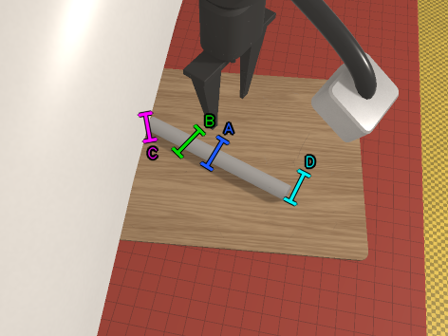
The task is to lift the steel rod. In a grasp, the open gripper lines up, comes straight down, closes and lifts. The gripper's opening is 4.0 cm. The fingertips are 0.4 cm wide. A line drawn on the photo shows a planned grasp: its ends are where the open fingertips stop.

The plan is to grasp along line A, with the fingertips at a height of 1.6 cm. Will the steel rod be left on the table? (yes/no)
yes
